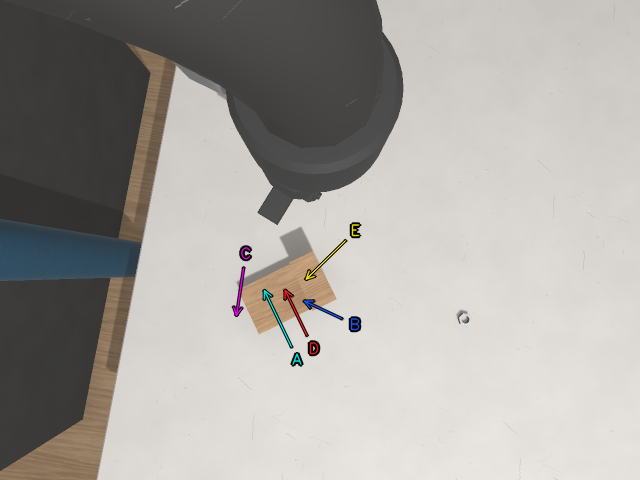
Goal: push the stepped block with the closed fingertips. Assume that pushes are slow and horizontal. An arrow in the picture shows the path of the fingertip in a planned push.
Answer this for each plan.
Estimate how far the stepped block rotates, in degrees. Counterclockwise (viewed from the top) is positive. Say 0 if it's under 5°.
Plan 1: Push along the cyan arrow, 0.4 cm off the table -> -49
